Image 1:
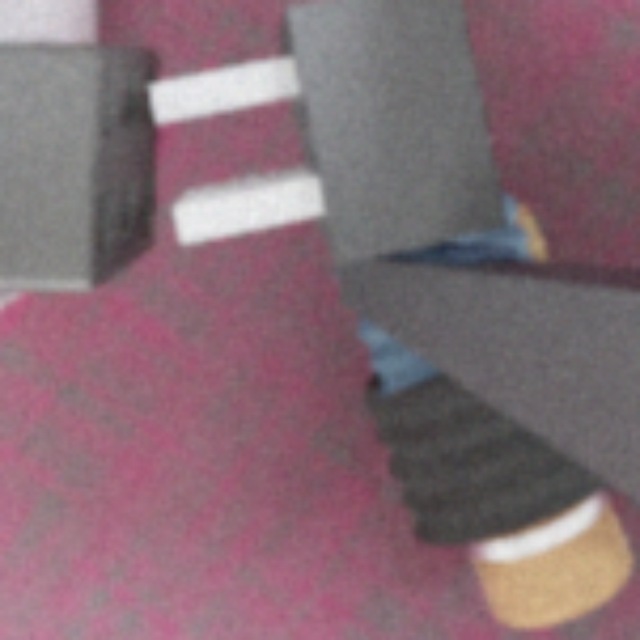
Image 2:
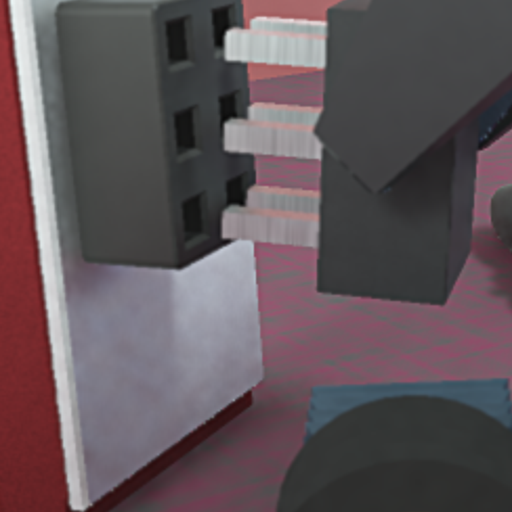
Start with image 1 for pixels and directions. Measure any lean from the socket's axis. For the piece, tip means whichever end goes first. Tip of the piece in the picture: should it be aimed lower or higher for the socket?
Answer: higher
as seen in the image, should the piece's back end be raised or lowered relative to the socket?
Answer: it should be lowered.
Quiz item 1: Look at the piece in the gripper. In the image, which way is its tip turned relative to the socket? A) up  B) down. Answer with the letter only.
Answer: B
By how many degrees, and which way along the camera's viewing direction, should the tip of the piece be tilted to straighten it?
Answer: 5° away from the camera
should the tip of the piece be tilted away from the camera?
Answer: yes
